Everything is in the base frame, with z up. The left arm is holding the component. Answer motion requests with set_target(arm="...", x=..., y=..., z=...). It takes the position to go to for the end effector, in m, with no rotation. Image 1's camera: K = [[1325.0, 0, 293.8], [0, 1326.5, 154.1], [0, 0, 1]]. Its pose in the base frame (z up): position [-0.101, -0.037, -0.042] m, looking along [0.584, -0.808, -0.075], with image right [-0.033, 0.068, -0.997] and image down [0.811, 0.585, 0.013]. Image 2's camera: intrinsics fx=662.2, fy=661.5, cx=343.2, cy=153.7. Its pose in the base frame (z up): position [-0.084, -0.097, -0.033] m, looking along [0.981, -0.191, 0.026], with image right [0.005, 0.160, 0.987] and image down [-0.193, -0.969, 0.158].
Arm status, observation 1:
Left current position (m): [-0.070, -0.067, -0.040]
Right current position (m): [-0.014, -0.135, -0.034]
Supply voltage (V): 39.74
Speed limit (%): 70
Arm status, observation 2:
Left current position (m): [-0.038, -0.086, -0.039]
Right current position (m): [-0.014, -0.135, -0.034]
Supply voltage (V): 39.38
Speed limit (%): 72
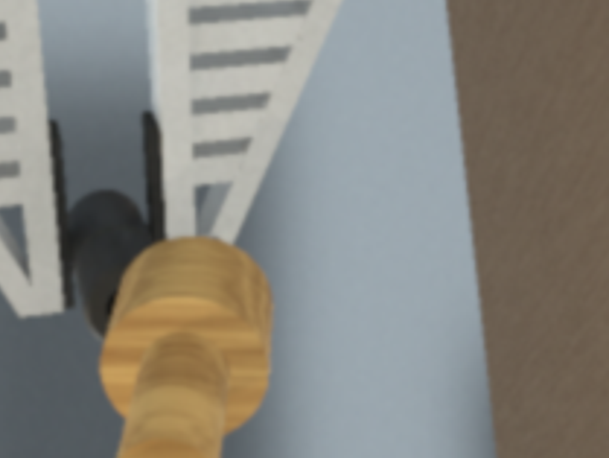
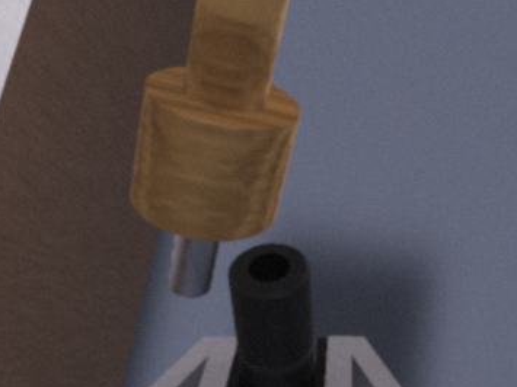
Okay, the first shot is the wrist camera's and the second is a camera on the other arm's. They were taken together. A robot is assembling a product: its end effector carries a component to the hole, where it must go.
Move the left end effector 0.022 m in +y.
set_target(arm="left", x=-0.038, y=-0.064, z=-0.039)
